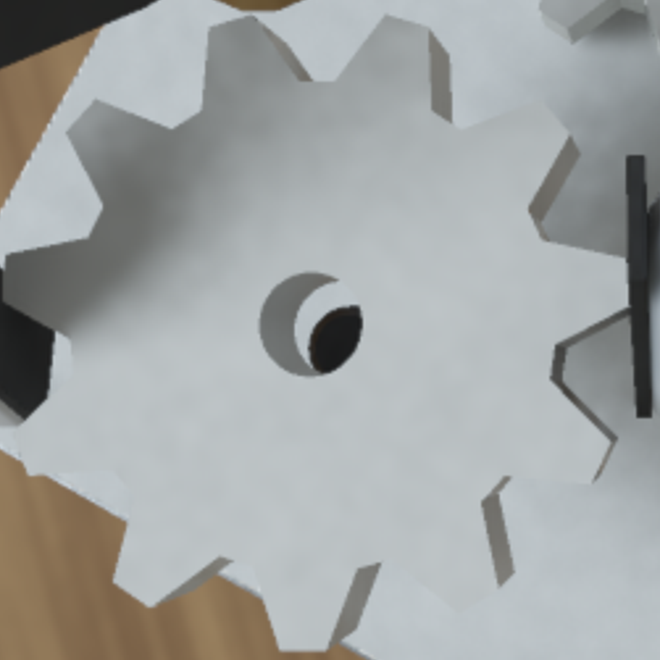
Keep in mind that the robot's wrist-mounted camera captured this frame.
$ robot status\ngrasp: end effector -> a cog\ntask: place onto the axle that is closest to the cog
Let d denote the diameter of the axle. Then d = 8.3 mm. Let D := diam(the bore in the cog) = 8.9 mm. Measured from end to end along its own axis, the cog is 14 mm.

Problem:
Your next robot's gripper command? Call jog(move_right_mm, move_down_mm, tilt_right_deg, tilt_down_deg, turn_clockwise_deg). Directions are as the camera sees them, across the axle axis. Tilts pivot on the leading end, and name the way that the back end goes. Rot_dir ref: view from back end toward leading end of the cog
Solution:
jog(-0.6, 2.1, 1, 3, 0)
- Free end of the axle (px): (349, 349)
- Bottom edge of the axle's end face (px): (349, 383)
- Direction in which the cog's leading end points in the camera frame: [0.07, 0.09, 0.99]
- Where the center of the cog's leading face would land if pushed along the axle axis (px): (355, 327)
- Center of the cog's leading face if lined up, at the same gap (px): (335, 352)
